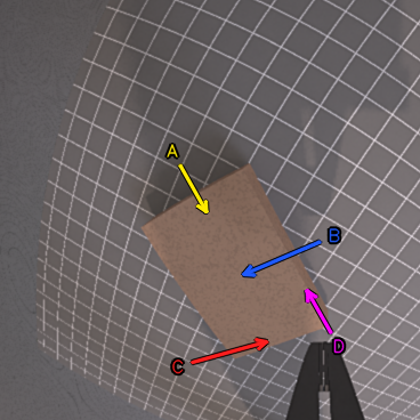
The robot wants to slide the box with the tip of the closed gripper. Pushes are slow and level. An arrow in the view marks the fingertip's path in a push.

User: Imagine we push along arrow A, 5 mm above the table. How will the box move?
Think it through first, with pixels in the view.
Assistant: The push goes from [180, 165] to [206, 211].
In the view, it goes mostly down.
The center of mass is at [238, 271].
The push's line passes through the center of mass.
Pushing down, through the center of mass, slides it with almost no turn.
Answer: It slides along with almost no turn.
